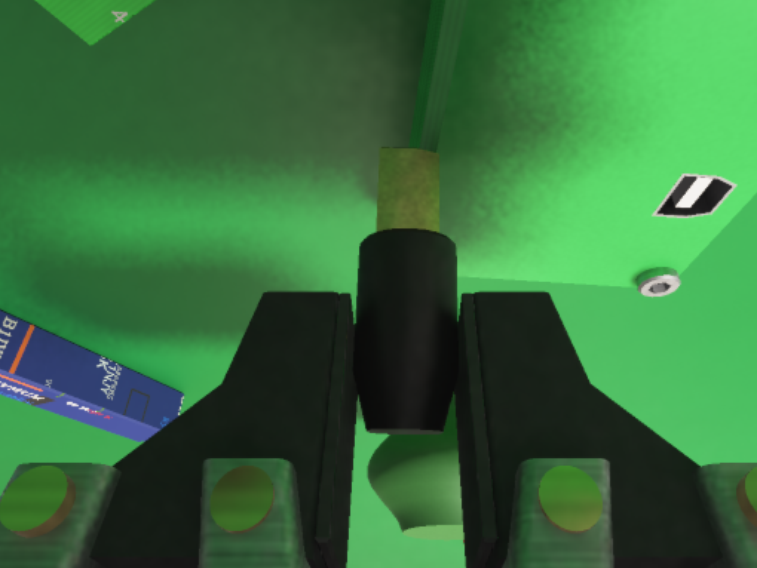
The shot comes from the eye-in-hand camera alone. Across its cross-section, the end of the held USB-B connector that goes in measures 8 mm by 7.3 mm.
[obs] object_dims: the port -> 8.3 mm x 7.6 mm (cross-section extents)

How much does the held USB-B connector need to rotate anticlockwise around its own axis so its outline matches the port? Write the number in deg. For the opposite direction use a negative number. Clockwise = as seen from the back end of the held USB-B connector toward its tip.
-6.2

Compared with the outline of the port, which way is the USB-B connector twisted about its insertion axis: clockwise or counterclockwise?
It's twisted counterclockwise.

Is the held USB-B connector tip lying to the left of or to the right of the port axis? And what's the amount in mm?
left, 35 mm

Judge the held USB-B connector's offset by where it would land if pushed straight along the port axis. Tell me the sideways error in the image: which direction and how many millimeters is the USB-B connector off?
Left, 35 mm

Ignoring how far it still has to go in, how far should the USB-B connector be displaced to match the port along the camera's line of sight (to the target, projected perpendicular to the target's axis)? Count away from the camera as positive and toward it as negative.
+21 mm

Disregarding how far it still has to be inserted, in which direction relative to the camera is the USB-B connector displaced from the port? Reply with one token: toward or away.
toward

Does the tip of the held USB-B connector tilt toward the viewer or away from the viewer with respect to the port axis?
toward

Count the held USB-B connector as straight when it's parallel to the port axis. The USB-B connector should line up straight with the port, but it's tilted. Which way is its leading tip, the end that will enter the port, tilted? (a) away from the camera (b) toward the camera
b

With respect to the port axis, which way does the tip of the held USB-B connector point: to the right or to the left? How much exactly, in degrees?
right, 5.3°

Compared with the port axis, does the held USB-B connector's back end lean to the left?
yes

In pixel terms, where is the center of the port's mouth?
[695, 197]

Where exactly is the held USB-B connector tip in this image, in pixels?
[409, 162]

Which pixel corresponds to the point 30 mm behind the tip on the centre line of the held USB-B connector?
[405, 407]

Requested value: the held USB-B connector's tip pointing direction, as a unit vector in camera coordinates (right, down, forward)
[0.02, -0.92, 0.39]

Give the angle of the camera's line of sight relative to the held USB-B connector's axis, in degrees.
60.3°

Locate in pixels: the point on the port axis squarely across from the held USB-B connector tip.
[697, 203]

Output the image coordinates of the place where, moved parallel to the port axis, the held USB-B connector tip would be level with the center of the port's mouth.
[409, 156]

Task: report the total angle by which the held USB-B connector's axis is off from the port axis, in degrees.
13.9°

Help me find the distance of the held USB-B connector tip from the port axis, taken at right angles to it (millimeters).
41 mm
